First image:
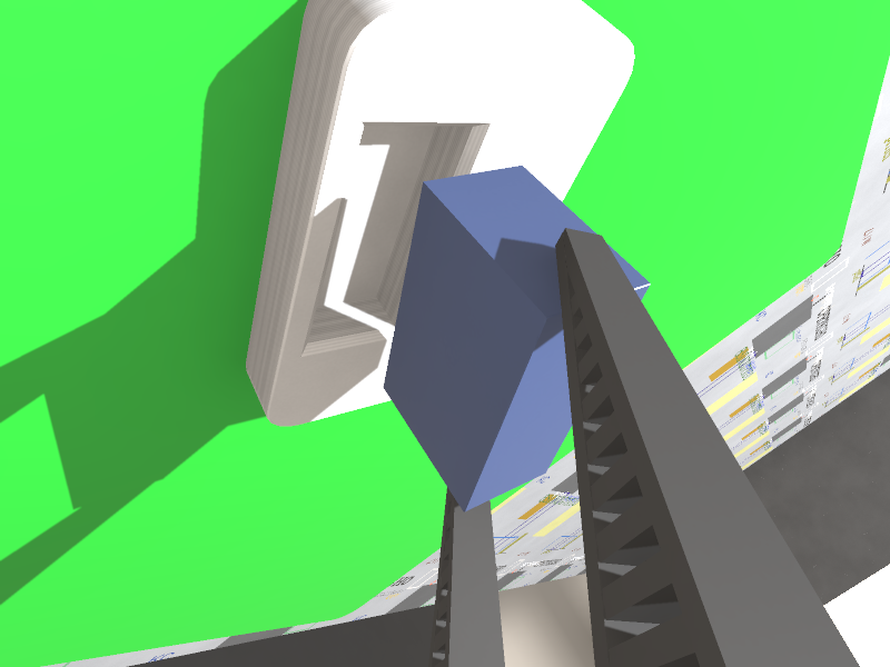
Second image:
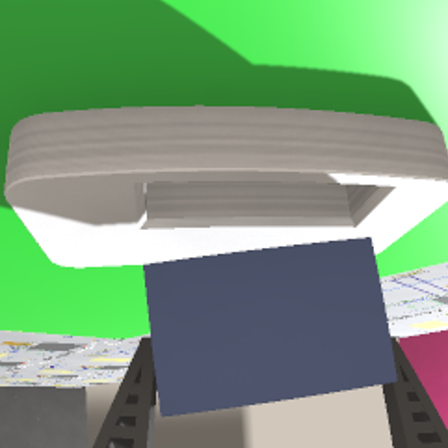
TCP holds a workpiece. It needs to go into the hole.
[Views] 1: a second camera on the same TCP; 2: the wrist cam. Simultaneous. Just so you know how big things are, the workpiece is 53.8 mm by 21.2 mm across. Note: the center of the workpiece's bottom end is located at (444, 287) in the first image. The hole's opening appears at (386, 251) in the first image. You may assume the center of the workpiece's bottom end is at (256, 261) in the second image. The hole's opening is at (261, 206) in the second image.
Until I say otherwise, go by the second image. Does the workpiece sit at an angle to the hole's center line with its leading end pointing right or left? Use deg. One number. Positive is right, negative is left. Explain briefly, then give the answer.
Leading end at (256, 261)
30 mm back along its center line: (274, 382)
If it were straight, that would be at (266, 382)
The difference has a component of 8.8 px right
At about 4.17 px/mm, that's 8.8 / 4.17 = 2.1 mm
Its rear end leans asin(2.1 / 30) = 4° that way, so its leading end points left
=> -4
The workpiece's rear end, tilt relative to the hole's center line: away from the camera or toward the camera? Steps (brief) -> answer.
If it were straight, the workpiece would be seen about 73° from end-on
It's seen about 75° from end-on
Its rear end leans 75 - 73 = 2° away from the camera, so its leading end points toward the camera
=> away
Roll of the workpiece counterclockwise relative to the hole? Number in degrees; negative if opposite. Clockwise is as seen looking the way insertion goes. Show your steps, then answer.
Across its leading end, its midline runs from (149, 275) to (358, 249)
Matched to the hole, that would run from (148, 272) to (355, 253)
So it's rolled about 6° counterclockwise
=> 6
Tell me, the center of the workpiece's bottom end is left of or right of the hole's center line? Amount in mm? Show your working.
Leading end at (256, 261), hole at (261, 206)
Gap along the axis ≈ 11.4 mm
Pushed straight in, it lands at (252, 219)
Its miss has a component of 9.9 px left
Scale that way ≈ 4.03 px/mm
Offset = 9.9 / 4.03 = 2.5 mm
=> left, 2.5 mm
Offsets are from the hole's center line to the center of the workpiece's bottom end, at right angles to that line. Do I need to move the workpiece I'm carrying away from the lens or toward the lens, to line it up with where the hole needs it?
I need to move it toward the lens.
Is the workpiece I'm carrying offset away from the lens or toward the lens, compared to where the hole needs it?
It's offset away from the lens.
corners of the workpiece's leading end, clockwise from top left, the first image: (422, 180), (521, 164), (460, 360), (382, 386)
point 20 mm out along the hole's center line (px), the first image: (432, 321)
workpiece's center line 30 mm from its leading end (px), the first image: (531, 393)
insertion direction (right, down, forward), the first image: [-0.48, -0.73, 0.49]
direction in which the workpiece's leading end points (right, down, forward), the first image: [-0.51, -0.67, 0.53]
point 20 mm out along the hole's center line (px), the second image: (269, 286)
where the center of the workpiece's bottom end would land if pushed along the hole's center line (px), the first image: (419, 250)
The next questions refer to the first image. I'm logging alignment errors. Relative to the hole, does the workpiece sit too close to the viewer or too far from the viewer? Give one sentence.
It sits too far from the viewer.
